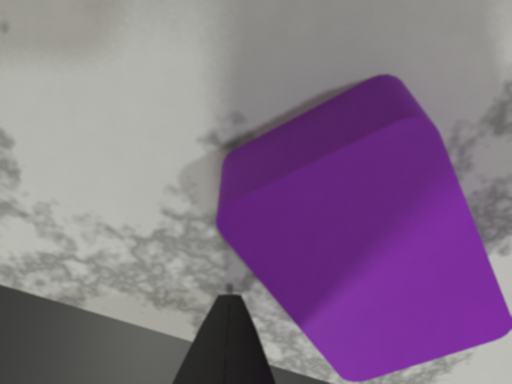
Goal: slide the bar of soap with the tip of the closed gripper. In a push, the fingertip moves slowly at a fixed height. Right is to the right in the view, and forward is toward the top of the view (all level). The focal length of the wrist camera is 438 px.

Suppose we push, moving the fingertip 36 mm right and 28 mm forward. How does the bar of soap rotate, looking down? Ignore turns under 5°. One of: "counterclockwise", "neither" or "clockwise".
neither
